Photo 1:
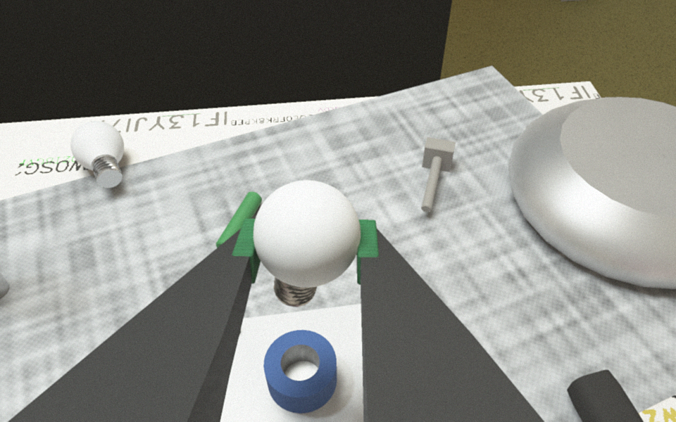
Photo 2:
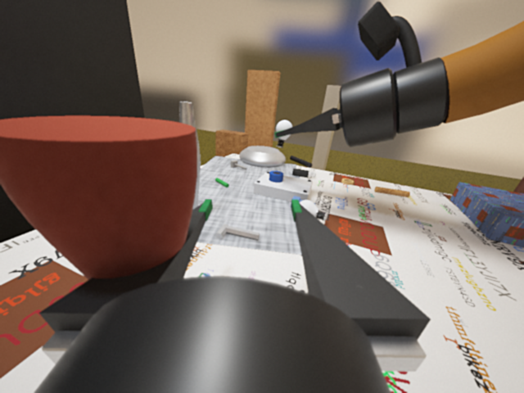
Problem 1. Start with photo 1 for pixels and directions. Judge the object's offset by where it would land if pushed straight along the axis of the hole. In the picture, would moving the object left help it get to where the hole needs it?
Yes
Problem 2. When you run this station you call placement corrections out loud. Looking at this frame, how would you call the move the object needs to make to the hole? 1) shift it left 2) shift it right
1
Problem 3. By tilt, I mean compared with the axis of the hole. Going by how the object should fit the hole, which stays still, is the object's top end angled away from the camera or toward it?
The top end is angled 6 degrees toward the camera.
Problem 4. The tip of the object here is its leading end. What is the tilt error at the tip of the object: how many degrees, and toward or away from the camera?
6° away from the camera
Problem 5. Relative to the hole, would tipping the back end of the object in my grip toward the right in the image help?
No
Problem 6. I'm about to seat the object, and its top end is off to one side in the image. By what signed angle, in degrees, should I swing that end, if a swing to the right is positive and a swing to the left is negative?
-10°
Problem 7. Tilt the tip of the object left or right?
Right
